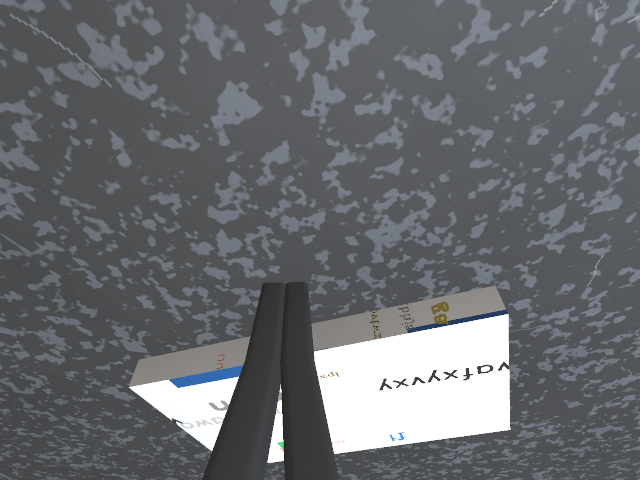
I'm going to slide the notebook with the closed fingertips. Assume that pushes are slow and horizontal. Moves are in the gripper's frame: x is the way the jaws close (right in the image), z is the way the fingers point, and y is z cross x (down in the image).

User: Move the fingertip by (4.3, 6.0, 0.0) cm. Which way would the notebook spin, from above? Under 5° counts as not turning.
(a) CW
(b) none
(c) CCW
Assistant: a
